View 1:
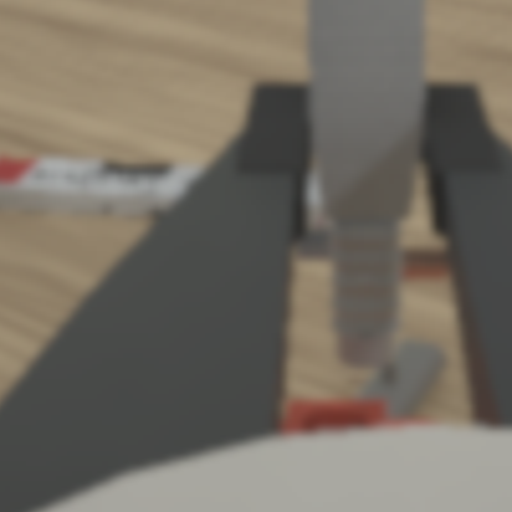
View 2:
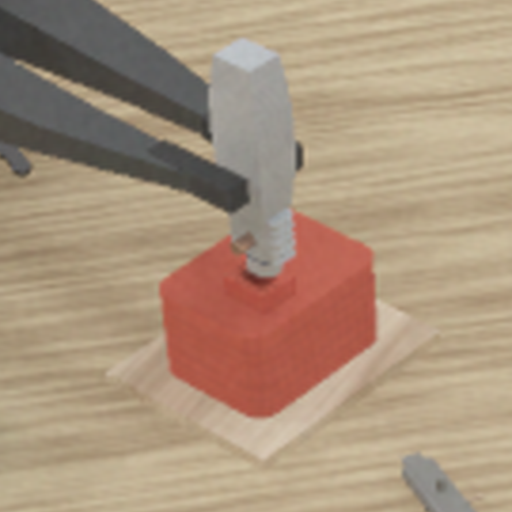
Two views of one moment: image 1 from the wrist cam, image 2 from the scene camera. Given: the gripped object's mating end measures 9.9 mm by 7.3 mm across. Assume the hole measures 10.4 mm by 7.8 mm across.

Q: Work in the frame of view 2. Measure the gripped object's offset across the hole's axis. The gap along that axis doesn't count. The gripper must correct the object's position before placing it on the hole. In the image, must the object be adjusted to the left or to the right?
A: To the left

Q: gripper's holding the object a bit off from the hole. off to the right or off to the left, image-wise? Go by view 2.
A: to the right

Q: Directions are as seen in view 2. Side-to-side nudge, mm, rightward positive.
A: -1.7 mm

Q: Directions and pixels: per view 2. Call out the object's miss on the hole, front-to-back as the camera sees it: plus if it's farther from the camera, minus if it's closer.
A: -6.9 mm

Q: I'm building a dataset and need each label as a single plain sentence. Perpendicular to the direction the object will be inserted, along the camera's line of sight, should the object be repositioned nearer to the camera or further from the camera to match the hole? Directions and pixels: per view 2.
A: It should be repositioned further from the camera.

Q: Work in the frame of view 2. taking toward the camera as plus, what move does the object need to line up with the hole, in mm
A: -6.9 mm
